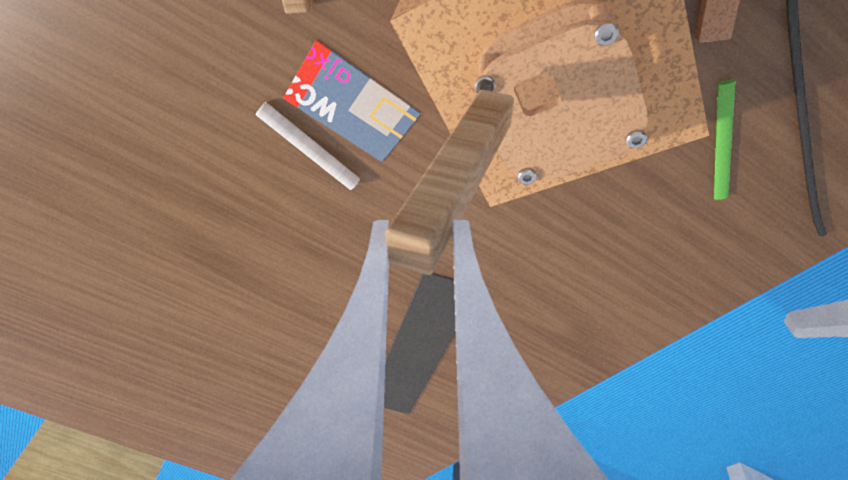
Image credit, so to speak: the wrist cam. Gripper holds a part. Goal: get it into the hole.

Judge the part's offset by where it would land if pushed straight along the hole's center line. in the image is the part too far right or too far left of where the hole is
too far left
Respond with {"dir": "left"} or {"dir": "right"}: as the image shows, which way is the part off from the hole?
{"dir": "left"}
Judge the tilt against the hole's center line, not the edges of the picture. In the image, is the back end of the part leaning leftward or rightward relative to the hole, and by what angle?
Leftward, 16.0°
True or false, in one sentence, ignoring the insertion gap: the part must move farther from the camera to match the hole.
True, it must move farther from the camera.
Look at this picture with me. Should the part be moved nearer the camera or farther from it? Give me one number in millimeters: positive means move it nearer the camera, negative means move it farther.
-2.8 mm
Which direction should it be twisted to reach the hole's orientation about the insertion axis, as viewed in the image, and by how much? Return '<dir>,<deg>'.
counterclockwise,27.9
